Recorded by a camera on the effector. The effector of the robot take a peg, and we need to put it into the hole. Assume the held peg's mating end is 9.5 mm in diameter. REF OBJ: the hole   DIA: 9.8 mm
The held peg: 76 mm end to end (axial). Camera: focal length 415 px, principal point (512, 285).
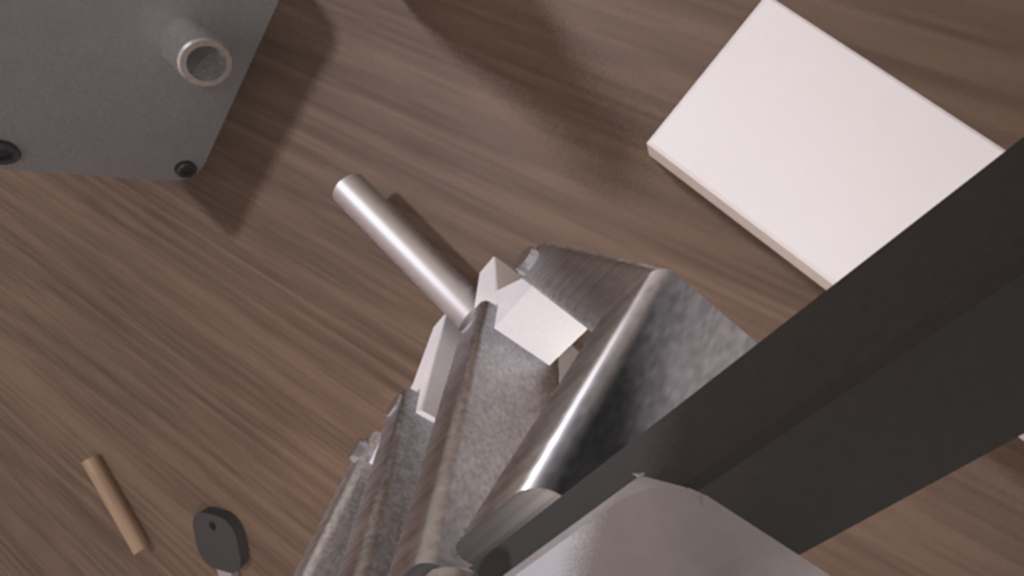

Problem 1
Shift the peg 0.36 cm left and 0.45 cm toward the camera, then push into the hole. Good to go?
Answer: Yes. It's already straight, so go ahead.

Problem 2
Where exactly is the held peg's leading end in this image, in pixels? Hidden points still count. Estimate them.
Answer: (348, 188)

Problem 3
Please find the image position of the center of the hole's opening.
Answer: (207, 64)

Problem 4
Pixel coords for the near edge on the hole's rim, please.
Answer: (193, 50)

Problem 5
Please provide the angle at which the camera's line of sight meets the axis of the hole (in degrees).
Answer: 41°

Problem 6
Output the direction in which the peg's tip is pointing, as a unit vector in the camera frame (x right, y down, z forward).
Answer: [-0.71, -0.70, 0.12]

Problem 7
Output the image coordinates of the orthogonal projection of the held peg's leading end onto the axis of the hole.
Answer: (330, 190)

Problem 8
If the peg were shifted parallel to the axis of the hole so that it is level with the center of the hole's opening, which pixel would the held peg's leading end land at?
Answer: (229, 67)
